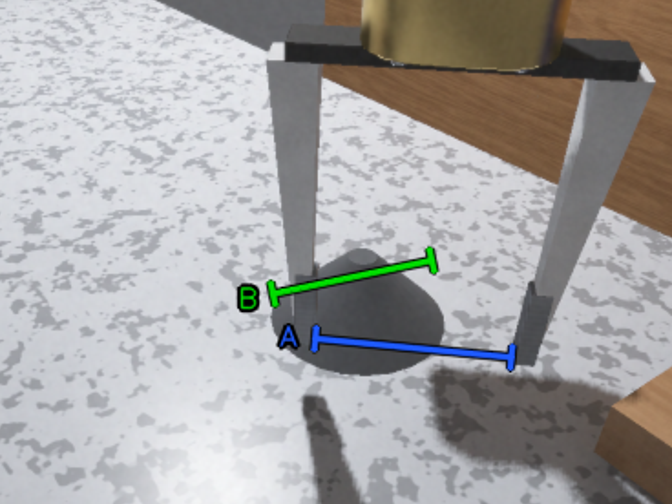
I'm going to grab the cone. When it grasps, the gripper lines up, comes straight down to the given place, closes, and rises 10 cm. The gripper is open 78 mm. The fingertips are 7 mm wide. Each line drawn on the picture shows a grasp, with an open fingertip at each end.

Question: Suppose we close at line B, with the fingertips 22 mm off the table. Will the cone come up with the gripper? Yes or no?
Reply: No
